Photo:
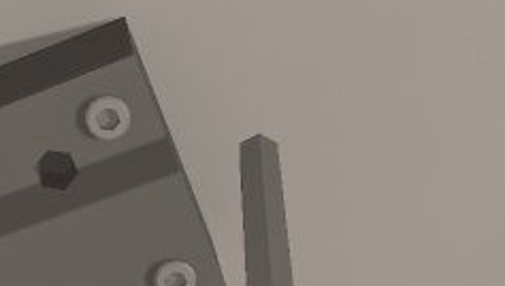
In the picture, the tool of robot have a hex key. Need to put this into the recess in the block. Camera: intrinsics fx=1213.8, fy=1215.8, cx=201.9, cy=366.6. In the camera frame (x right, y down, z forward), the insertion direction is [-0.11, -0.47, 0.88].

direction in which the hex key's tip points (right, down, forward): [0.00, -0.60, 0.80]
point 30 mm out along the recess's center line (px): (57, 270)
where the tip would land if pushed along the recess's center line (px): (249, 132)
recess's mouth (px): (56, 170)
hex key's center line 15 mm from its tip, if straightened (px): (279, 197)
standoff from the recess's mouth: 7.2 mm
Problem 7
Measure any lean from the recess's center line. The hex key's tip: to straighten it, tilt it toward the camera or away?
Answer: Away, by 7°.
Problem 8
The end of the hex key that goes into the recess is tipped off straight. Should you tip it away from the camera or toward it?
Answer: away
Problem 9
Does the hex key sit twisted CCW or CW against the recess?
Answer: It sits twisted 20° CW.
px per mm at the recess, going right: 8.3
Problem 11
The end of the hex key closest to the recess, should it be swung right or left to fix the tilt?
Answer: It should be swung left.
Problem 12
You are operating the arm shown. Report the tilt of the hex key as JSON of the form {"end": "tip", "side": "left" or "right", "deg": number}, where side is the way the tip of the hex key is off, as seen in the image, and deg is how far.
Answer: {"end": "tip", "side": "right", "deg": 8}
